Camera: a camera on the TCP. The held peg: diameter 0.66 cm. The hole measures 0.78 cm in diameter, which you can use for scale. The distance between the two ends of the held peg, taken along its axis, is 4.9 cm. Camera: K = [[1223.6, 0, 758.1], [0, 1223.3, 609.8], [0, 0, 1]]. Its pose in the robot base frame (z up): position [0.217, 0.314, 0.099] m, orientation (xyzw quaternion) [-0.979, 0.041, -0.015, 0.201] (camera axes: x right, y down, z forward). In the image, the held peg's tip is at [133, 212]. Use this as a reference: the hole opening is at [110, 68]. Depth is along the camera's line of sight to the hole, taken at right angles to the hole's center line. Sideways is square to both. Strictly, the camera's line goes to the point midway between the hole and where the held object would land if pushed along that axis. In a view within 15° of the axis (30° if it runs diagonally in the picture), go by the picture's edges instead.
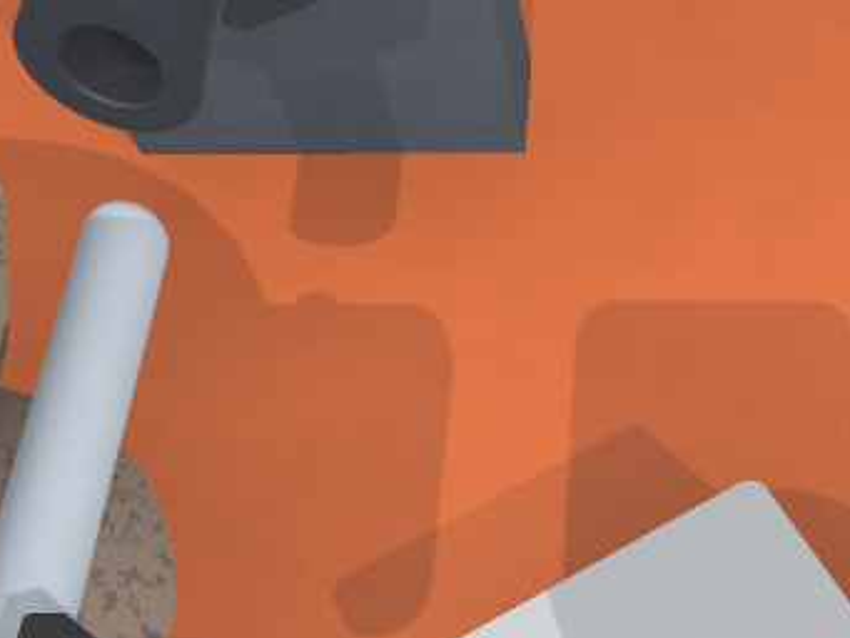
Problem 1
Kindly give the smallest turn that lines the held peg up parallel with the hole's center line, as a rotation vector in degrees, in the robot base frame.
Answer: [1, 0, 1]
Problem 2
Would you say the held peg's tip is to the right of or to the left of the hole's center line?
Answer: Right
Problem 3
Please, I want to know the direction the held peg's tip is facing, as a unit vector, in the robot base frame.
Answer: [0.09, 1.00, -0.02]
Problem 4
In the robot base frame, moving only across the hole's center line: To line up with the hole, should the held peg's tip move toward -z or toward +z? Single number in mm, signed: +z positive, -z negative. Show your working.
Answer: Move to the right ≈ -4.0 mm, along [0.84, -0.06, -0.54]
Move further from the camera ≈ -9.9 mm, along [-0.54, 0.04, -0.84]
z: -4.0 × -0.54 + -9.9 × -0.84 = 10.5 mm
=> 10.5
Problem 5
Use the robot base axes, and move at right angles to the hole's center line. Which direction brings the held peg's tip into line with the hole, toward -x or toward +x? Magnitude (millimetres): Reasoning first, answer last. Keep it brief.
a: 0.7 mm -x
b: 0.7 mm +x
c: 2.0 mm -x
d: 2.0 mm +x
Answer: Move to the right ≈ -4.0 mm, along [0.84, -0.06, -0.54]
Move further from the camera ≈ -9.9 mm, along [-0.54, 0.04, -0.84]
x: -4.0 × 0.84 + -9.9 × -0.54 = 2.0 mm
=> d
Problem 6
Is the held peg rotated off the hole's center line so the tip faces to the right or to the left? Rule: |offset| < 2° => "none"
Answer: none
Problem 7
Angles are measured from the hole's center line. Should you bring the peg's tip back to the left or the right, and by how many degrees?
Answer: The left, 2°
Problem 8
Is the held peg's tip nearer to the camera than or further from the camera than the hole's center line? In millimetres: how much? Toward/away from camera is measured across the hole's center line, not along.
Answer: 9.9 mm further
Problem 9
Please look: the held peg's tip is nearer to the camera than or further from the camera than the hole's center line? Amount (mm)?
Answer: 9.9 mm further
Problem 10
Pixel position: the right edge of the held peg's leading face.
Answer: [152, 218]
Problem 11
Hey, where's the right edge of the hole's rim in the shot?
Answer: [163, 88]
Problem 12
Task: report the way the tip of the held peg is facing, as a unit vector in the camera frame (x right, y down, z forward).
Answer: [0.00, -0.91, 0.41]
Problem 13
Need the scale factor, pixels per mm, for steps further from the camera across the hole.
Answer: 8.7
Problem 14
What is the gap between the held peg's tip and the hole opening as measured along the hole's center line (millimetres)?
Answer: 5.3
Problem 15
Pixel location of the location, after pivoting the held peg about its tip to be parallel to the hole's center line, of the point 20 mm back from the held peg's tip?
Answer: [88, 410]
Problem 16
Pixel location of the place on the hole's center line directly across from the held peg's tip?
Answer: [97, 118]
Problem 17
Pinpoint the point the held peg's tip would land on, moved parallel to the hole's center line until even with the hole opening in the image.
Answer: [144, 164]
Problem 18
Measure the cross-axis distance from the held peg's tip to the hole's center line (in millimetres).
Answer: 10.7
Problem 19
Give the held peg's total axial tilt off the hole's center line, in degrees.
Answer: 2
